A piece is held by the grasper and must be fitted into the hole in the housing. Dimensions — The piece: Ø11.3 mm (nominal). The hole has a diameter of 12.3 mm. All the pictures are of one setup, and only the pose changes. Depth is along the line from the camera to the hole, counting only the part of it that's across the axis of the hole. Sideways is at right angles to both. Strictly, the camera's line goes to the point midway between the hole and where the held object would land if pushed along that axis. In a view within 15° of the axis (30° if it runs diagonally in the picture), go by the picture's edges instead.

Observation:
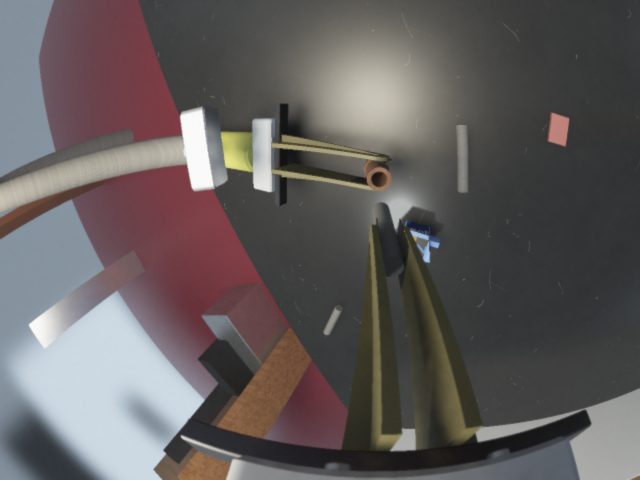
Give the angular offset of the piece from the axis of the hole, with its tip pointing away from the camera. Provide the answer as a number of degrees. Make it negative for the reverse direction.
0.0
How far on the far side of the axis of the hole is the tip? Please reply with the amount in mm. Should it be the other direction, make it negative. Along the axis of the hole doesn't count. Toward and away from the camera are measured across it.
11.7
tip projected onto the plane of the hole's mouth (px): x=377, y=195
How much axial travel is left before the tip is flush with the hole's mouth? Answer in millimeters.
Can't tell exactly from this far: about 20 to 41 mm. A closer look would settle it.

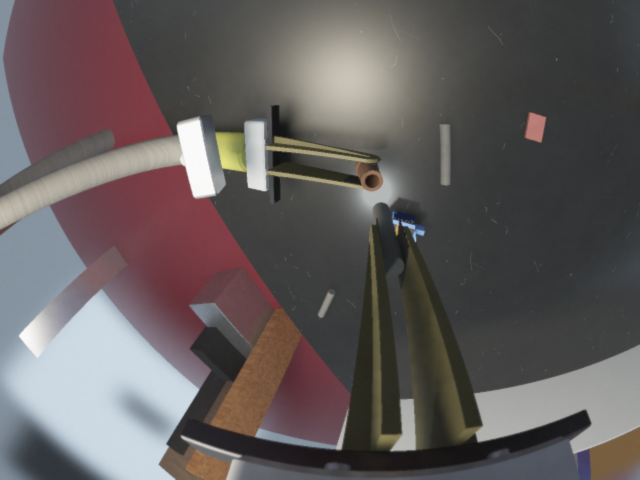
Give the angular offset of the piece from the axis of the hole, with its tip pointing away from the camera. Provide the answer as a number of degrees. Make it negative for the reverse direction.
7.2
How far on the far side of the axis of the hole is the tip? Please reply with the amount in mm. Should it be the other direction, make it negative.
0.4
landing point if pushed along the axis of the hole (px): x=370, y=182
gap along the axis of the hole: 48.2 mm

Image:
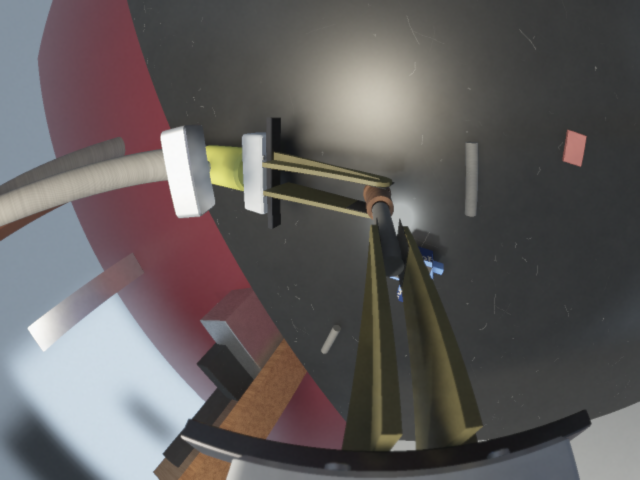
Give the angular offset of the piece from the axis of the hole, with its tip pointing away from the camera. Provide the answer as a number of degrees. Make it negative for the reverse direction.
0.1
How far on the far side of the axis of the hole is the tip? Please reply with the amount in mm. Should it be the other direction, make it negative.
0.0
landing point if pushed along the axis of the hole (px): x=380, y=209
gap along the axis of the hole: 2.1 mm

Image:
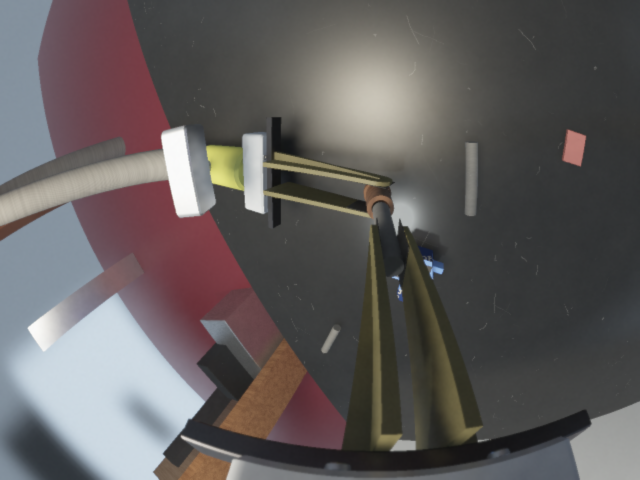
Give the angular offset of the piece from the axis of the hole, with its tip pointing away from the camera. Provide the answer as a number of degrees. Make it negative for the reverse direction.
0.0
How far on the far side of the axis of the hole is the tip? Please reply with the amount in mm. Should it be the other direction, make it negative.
0.0
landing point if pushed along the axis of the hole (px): x=380, y=208
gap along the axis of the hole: 2.8 mm

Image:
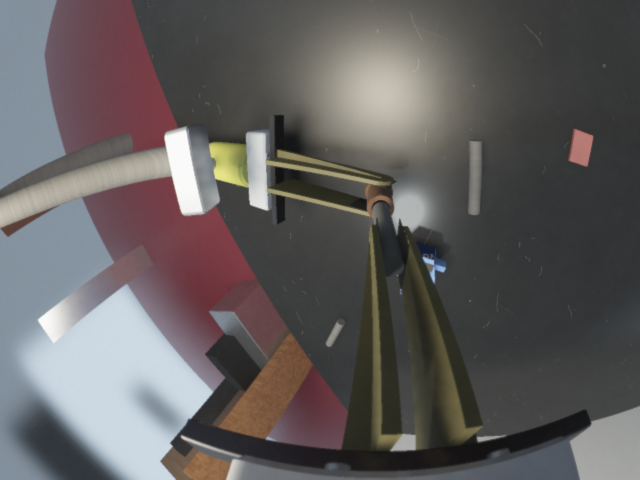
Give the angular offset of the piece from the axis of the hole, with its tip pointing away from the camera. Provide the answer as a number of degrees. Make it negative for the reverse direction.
1.6
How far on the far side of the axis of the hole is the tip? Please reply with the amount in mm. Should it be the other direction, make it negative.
-0.1
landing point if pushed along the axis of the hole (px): x=380, y=208
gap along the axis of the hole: 3.1 mm

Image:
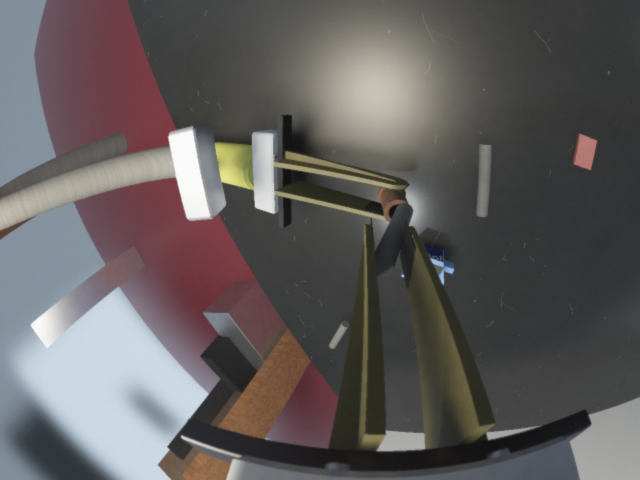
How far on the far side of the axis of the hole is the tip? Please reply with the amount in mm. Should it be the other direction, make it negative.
-0.5
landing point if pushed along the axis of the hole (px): x=404, y=209
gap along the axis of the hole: 1.9 mm

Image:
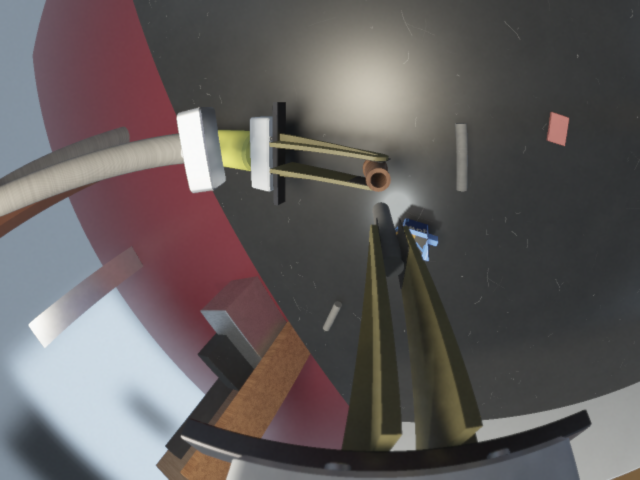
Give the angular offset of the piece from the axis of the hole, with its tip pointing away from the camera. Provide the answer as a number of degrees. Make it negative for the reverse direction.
1.9
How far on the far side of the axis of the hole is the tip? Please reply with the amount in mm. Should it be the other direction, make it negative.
10.5
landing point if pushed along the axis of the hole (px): x=377, y=194
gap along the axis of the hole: 29.4 mm

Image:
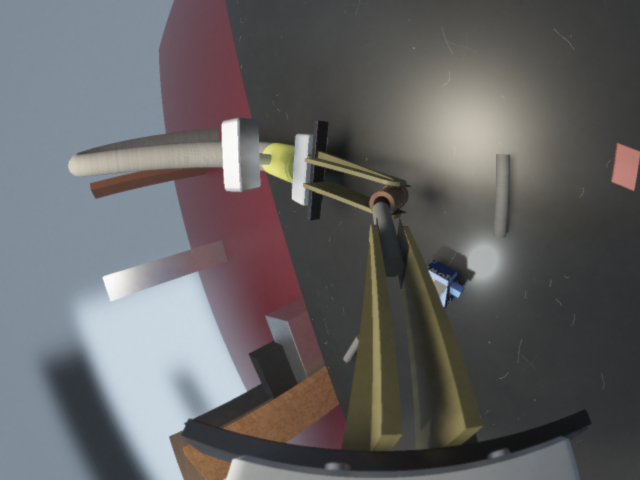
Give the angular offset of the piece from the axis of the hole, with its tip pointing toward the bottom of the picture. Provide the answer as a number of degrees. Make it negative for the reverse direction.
-5.8
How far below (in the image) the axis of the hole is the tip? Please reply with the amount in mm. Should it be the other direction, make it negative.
1.9
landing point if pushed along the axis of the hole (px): x=384, y=207
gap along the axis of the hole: 6.9 mm
